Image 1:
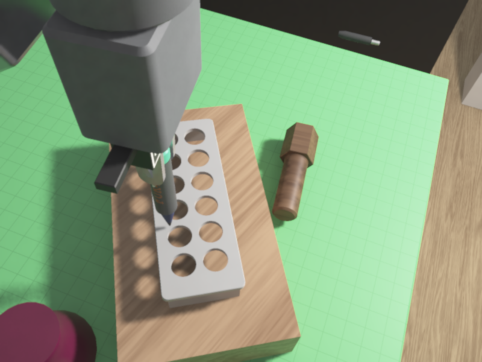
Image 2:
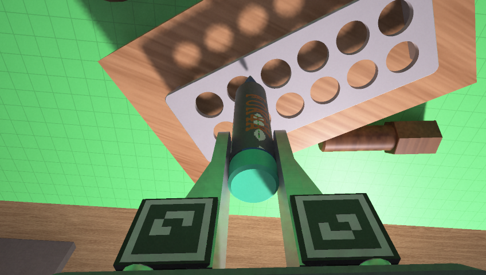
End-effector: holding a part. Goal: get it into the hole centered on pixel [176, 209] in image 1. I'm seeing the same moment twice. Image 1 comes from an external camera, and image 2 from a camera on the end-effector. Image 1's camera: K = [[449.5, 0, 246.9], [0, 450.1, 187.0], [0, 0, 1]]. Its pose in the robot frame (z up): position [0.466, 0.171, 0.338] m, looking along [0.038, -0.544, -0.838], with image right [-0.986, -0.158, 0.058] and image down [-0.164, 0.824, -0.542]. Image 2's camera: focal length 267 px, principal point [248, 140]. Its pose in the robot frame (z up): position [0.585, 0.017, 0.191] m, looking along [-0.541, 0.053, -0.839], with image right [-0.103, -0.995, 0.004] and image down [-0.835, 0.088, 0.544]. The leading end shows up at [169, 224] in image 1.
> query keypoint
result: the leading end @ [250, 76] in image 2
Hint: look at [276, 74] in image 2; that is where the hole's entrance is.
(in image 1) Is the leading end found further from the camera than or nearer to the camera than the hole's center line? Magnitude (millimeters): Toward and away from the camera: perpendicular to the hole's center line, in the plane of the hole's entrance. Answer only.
nearer, 14 mm
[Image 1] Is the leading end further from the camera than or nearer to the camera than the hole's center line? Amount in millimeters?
nearer, 14 mm
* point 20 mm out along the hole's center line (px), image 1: [174, 195]
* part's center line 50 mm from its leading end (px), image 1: [163, 188]
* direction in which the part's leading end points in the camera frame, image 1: [-0.06, 0.54, 0.84]
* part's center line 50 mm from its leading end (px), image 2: [251, 116]
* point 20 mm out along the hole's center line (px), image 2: [279, 86]
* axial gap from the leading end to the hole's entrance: 3 mm
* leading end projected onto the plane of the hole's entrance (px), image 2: [250, 75]
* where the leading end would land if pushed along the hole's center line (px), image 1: [170, 226]
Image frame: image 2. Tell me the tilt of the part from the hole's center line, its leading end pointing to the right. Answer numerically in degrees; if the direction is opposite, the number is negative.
0
